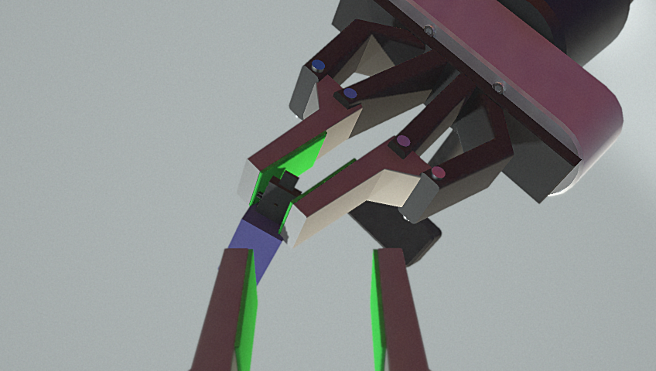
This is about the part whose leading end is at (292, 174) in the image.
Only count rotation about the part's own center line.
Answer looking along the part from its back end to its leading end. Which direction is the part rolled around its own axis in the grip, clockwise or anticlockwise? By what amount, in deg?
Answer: 21° clockwise
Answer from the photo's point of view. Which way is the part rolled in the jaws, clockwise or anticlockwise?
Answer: Anticlockwise
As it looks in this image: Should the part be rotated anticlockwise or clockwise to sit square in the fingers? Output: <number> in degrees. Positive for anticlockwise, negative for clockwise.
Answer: -21
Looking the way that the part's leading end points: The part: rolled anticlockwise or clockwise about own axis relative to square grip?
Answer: Clockwise
